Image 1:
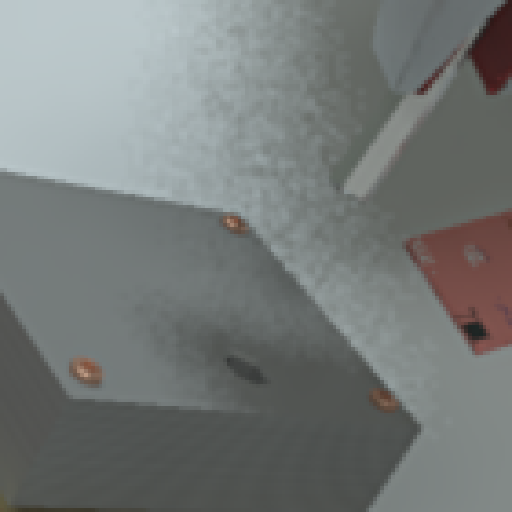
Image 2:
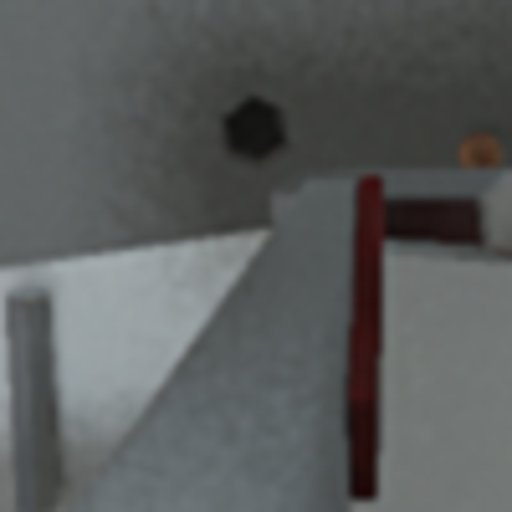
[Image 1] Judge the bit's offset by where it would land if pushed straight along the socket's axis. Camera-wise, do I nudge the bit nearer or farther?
farther
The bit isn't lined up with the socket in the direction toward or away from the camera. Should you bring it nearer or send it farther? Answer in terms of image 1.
Farther
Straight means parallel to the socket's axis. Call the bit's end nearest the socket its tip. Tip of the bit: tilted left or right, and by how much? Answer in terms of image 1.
Left by 4°
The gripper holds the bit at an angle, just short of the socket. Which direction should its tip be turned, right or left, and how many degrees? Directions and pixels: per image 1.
Right, 4 degrees
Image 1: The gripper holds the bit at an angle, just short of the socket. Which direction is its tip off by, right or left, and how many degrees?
Left, 4 degrees
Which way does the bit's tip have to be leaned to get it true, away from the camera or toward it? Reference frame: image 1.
Away
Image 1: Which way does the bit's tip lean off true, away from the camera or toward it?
Toward
